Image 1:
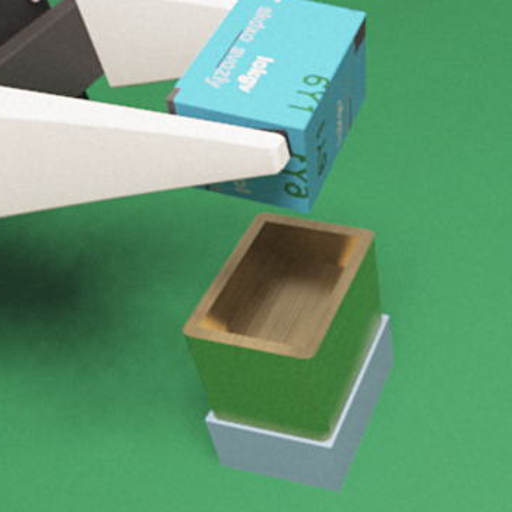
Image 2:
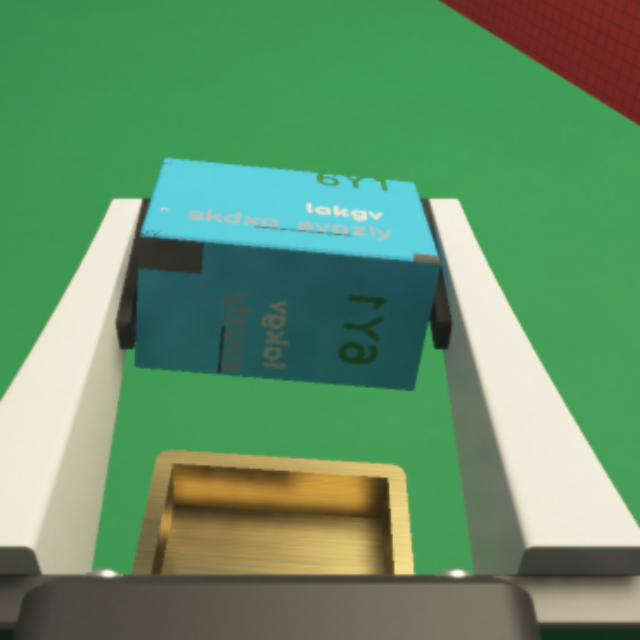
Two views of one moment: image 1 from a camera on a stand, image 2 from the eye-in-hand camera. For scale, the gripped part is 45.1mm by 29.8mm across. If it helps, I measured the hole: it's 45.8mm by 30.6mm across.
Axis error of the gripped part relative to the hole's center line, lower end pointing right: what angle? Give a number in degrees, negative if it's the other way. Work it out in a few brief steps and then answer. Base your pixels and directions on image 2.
Lower end at (275, 329)
20 mm back along its center line: (288, 228)
If it were straight, that would be at (281, 234)
The difference has a component of 6.7 px right
At about 6.08 px/mm, that's 6.7 / 6.08 = 1.1 mm
Its top leans asin(1.1 / 20) = 3° that way, so its lower end points left
Answer: -3

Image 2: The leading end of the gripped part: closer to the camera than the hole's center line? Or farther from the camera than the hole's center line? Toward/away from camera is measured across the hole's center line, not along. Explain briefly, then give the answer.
Image 2: lower end at (275, 329), hole at (276, 529)
Image 1: lower end at (280, 139), hole at (283, 279)
Let g be the gap along the axis, d the offset away from image 2's camera, and s the offset to the right in image 2
s ≈ -2.4 mm
In image 2 it looks 33.1 mm out along the axis: 0.62 g + 0.78 d + 0.01 s = 33.1
In image 1 it looks 33.4 mm out along the axis: 0.74 g - 0.34 d - 0.58 s = 33.4
Solving: g = 46.0 mm, d = 5.9 mm
Answer: farther

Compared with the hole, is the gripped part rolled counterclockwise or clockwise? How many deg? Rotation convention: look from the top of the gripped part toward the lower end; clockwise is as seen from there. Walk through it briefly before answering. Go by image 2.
Across its lower end, its midline runs from (147, 318) to (402, 341)
Matched to the hole, that would run from (147, 315) to (403, 343)
So it's rolled about 2° counterclockwise
Answer: 2 degrees counterclockwise

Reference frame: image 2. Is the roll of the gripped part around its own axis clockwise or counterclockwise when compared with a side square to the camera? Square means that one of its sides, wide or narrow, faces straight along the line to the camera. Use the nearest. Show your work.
Across its lower end, its midline runs from (147, 318) to (402, 341)
Square to the camera, that would run from (148, 314) to (403, 345)
So it's rolled about 3° counterclockwise
Answer: counterclockwise

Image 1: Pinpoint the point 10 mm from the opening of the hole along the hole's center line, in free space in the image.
(277, 253)

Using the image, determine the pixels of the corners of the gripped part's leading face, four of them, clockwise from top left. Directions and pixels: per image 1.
(255, 74), (365, 98), (309, 214), (184, 186)

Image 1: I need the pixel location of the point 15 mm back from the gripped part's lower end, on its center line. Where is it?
(275, 87)

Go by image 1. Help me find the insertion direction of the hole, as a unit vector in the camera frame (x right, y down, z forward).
[0.01, 0.67, 0.74]

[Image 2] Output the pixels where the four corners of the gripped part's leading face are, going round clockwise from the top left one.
(157, 276), (393, 297), (413, 392), (134, 368)

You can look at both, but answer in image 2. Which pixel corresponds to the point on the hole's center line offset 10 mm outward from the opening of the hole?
(278, 495)

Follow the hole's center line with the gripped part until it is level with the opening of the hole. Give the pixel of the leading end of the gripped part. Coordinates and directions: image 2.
(266, 505)

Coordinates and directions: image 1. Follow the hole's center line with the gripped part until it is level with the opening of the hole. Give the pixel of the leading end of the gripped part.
(306, 277)

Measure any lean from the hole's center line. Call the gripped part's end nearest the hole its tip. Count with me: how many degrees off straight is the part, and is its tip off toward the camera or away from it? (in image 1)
6 degrees, away from the camera.

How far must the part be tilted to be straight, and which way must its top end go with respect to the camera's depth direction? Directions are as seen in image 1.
6 degrees, top end away from the camera
